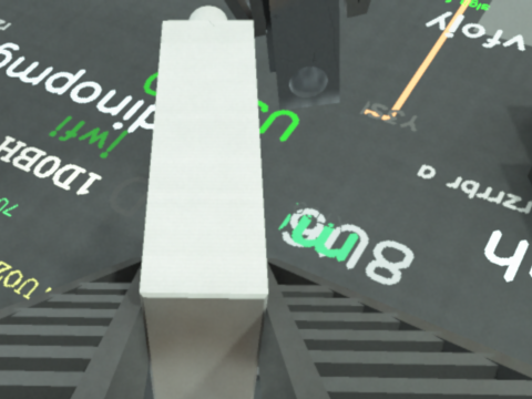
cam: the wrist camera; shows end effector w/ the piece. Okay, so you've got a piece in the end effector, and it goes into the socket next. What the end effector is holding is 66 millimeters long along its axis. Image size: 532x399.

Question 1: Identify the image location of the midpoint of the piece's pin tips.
(207, 80)
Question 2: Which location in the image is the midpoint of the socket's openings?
(305, 30)
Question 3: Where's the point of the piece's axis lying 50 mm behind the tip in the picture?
(204, 289)
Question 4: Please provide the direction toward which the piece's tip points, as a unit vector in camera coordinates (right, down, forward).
[0.04, -0.80, 0.60]
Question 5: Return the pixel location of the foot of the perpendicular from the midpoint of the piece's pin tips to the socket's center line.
(309, 58)
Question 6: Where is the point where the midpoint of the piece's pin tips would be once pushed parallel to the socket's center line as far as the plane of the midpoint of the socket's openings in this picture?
(207, 51)
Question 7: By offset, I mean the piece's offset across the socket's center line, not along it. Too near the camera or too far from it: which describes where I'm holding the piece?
Too far from it.
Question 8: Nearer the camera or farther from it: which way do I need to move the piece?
Nearer the camera.
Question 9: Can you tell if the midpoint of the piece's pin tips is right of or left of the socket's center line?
left
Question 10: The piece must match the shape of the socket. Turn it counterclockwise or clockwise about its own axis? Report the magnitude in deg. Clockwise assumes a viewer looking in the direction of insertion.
counterclockwise, 10 degrees
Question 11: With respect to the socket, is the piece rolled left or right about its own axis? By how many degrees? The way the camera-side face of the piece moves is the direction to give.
right, 10 degrees
